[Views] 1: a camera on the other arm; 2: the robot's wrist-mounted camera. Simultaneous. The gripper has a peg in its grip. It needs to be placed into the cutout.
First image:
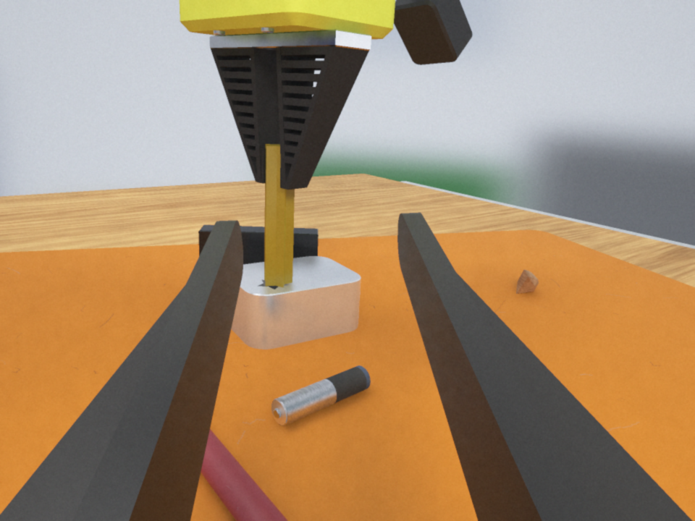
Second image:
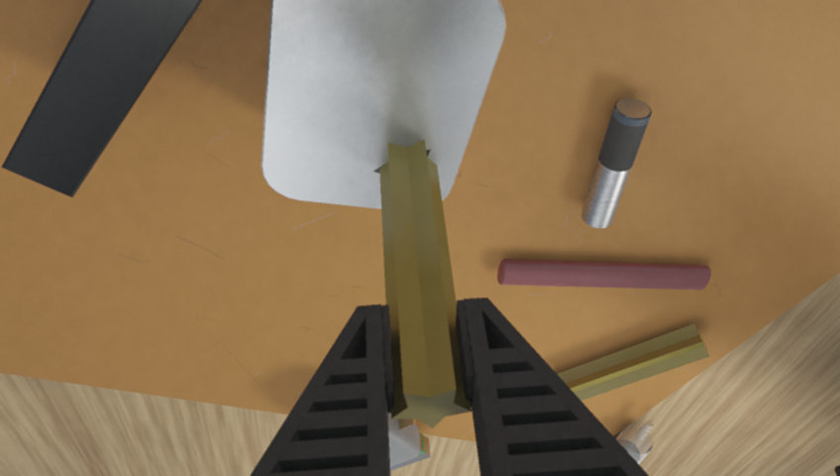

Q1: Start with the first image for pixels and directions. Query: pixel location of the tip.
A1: [277, 282]
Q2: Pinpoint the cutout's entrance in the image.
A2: [272, 283]
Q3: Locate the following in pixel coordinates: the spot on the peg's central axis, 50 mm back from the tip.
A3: [278, 183]
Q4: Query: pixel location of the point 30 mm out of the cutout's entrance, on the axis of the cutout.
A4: [273, 225]
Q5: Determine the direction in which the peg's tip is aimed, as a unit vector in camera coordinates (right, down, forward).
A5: [-0.05, 0.95, 0.29]
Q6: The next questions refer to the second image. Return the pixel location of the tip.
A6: [407, 160]
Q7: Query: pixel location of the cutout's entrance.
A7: [405, 167]
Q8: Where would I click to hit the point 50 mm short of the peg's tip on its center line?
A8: [423, 326]
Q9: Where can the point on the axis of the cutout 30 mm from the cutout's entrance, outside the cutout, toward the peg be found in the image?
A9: [413, 257]
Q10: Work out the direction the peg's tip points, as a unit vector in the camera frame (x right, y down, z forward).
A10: [-0.07, -0.73, 0.68]
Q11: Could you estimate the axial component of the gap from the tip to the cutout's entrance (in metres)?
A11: 0.0001 m
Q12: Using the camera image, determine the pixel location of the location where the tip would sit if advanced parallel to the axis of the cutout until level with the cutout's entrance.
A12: [407, 159]
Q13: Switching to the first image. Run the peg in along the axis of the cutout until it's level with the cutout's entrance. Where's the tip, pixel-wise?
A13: [277, 283]
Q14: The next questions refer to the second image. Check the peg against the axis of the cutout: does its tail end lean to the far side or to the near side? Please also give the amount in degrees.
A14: 0 degrees
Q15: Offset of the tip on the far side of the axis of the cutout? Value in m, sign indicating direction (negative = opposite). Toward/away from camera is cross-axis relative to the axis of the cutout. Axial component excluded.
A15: -0.0024
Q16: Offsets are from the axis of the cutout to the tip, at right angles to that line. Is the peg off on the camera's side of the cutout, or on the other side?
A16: the camera's side
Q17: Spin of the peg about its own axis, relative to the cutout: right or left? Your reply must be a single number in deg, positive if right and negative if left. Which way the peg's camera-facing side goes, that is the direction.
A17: -15
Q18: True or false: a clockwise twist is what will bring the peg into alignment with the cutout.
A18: True
